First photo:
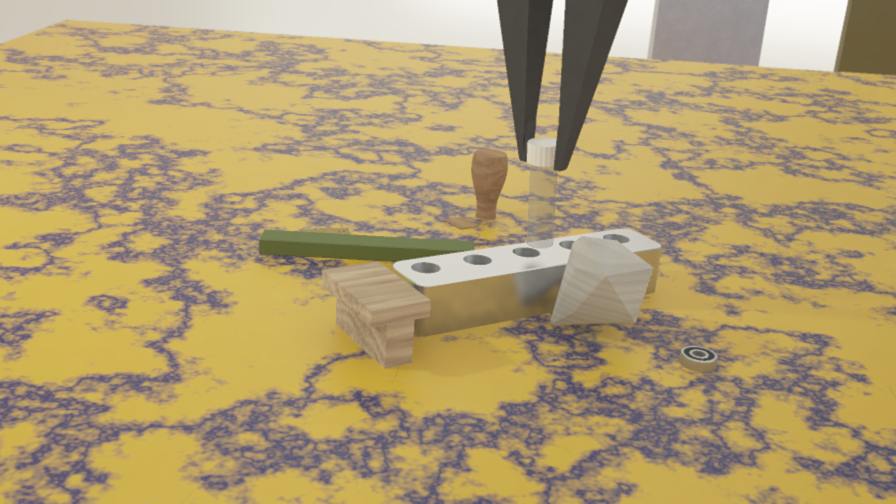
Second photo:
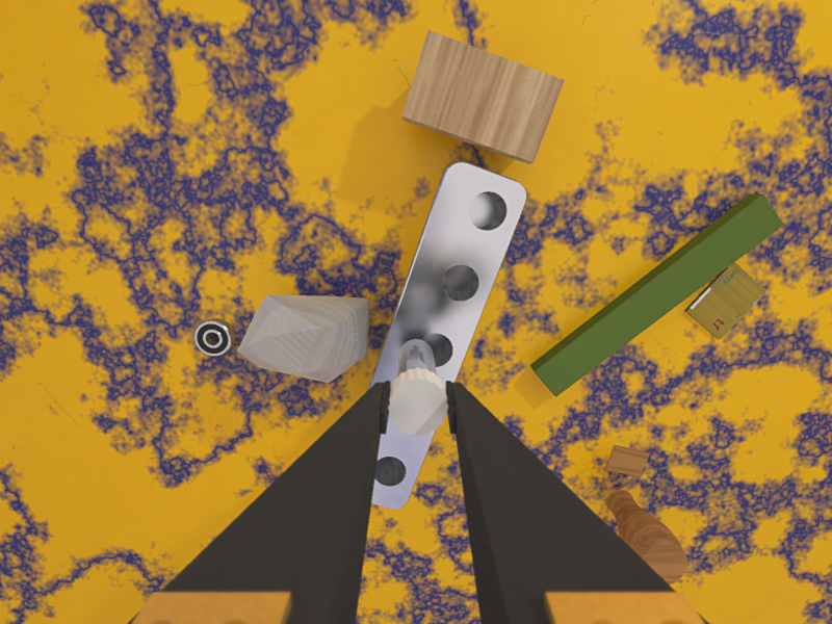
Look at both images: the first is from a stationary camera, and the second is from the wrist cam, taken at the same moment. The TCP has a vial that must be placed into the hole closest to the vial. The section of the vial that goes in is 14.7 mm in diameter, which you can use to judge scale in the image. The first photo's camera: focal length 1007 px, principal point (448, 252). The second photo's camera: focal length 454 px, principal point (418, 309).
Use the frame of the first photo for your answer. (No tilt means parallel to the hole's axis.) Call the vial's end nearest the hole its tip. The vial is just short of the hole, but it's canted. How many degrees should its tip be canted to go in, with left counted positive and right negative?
+2.7°

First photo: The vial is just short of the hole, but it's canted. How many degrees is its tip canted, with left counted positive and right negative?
-2.7°

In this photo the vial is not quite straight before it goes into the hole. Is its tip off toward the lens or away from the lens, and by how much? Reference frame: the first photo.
Away from the lens, 2.3°

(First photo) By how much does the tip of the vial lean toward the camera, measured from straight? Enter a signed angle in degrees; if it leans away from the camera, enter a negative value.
-2.3°

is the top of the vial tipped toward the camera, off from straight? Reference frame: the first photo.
yes

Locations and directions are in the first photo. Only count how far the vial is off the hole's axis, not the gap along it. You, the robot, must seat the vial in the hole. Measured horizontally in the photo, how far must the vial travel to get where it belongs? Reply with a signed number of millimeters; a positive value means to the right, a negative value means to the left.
-6.9 mm

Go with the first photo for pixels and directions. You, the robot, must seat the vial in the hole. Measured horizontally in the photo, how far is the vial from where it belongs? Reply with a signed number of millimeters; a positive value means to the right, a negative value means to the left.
+6.9 mm

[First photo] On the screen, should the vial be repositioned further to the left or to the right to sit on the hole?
It should be repositioned further to the left.

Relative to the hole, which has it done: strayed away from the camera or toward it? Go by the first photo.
toward
